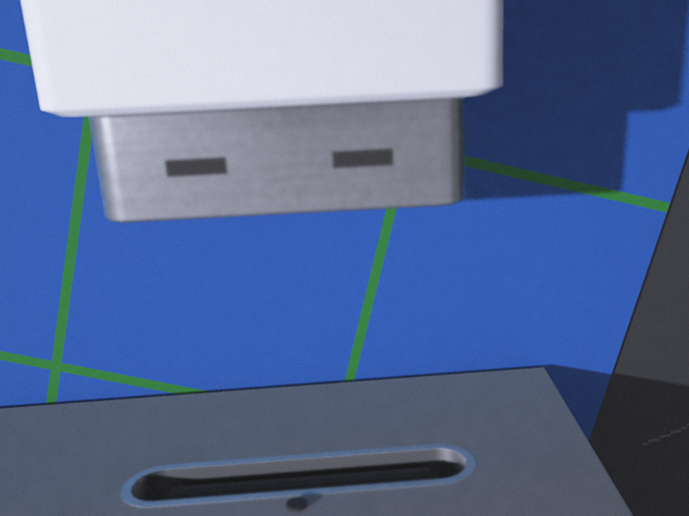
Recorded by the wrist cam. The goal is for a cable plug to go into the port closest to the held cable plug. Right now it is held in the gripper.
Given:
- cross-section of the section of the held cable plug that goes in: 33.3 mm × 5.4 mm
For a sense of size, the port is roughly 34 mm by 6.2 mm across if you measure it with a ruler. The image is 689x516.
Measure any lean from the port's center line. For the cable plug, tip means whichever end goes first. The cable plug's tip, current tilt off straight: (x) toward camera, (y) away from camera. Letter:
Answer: y
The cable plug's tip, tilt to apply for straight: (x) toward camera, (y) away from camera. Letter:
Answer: x
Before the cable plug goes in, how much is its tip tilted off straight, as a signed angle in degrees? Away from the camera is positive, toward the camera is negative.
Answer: +3°
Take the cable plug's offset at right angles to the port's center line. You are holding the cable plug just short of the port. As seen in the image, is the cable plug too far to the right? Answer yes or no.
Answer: Yes
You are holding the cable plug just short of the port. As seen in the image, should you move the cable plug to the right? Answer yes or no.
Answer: No
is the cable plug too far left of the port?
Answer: no
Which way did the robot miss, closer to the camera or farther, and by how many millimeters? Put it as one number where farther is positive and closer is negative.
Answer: +0.8 mm
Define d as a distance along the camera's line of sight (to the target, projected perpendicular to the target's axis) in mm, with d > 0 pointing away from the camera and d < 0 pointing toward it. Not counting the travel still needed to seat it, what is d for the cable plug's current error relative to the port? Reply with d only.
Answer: 0.8
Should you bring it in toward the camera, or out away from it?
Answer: In toward the camera
